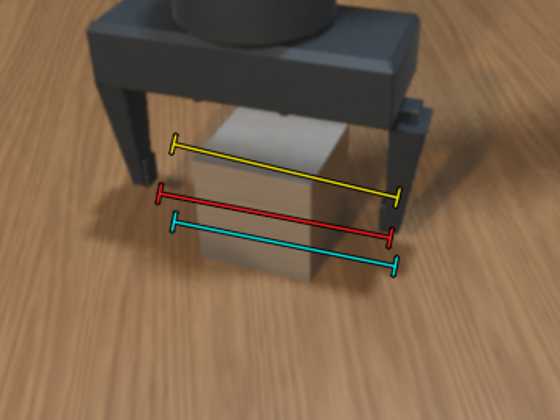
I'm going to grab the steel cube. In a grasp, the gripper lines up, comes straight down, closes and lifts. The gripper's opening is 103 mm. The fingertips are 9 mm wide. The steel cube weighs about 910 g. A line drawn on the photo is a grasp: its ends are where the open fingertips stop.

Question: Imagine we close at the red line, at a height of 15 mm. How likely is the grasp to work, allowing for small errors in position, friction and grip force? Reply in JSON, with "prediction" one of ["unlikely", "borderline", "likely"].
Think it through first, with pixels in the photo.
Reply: Open fingertips: (159, 193) and (390, 237)
Way in: clear.
The fingers overlap it by 34 mm from their tips.
Width at the pads: 48 mm
Once gripped, the pads press on it head-on.
Weight: about 910 g
Center of mass: (275, 189), 6 mm horizontally from the middle of where it's gripped
The pads can hold that.
Answer: {"prediction": "likely"}
